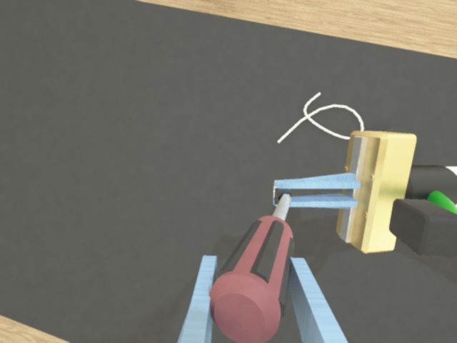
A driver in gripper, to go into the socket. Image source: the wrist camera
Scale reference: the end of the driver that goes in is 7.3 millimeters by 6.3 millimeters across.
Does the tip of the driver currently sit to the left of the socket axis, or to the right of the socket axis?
Right
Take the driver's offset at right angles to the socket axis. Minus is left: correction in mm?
-3 mm
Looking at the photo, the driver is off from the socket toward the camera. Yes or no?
Yes
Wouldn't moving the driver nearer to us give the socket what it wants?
No
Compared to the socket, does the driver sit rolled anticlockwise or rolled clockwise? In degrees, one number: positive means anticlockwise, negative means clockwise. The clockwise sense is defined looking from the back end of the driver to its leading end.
+1.1
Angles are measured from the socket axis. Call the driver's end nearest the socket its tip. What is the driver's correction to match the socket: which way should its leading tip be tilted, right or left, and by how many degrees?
Left, 7.6 degrees
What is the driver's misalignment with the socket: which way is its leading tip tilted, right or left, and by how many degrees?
Right, 7.6 degrees
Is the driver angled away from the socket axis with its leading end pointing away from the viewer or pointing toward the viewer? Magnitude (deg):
7.3° away
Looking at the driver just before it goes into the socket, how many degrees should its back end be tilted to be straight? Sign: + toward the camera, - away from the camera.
-7.3°
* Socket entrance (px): (282, 198)
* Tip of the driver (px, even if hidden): (286, 198)
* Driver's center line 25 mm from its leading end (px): (283, 206)
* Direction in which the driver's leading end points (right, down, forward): [0.32, -0.11, 0.94]
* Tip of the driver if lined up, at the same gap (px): (283, 202)
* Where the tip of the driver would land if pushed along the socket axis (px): (285, 194)
